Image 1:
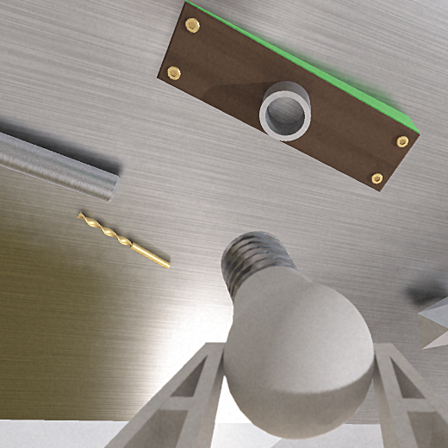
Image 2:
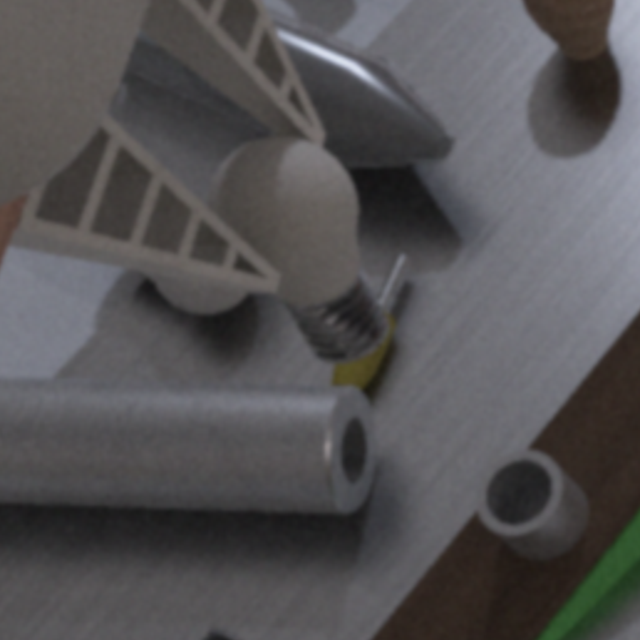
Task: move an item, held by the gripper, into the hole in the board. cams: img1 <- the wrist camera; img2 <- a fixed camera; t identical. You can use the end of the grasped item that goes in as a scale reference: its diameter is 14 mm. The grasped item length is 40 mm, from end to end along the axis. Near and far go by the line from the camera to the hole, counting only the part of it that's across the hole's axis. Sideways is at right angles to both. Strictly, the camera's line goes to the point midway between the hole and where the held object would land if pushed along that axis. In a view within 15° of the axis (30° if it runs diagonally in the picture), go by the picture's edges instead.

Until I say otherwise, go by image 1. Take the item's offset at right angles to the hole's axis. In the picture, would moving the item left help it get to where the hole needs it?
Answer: No

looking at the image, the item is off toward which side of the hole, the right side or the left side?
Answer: the left side

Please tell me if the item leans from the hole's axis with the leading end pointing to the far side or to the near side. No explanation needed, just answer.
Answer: Far side

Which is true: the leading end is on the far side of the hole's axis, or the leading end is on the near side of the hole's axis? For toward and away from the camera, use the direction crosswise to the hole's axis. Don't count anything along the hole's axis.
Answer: Far side

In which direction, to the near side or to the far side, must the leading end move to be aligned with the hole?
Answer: Near side

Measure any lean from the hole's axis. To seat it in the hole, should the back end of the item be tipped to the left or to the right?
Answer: left
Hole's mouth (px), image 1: (285, 116)
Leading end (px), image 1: (252, 258)
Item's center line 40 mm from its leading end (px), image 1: (327, 415)
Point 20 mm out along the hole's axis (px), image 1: (282, 135)
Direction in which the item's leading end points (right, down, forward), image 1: [-0.36, -0.44, 0.83]
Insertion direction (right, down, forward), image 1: [-0.01, -0.50, 0.87]
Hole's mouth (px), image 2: (519, 492)
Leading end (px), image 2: (350, 337)
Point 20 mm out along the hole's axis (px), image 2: (479, 455)
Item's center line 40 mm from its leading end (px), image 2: (254, 154)
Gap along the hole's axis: 82.2 mm
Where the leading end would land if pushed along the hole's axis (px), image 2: (534, 510)
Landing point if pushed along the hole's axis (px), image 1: (275, 128)

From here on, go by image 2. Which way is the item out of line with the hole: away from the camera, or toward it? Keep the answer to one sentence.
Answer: It is out of line toward the camera.

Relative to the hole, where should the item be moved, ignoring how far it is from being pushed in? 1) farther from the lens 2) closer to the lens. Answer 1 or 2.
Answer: 1

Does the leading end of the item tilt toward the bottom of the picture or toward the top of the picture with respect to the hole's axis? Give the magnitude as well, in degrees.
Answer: Down, 15°

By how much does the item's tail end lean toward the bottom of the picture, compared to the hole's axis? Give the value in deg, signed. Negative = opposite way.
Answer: -15
